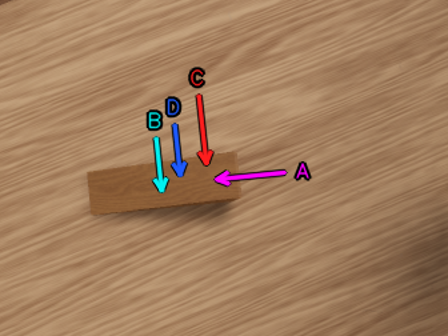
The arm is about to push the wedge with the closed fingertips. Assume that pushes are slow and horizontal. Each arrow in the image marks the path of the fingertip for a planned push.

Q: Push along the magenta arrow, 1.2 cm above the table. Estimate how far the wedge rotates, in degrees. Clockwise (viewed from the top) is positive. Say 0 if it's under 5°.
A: 0
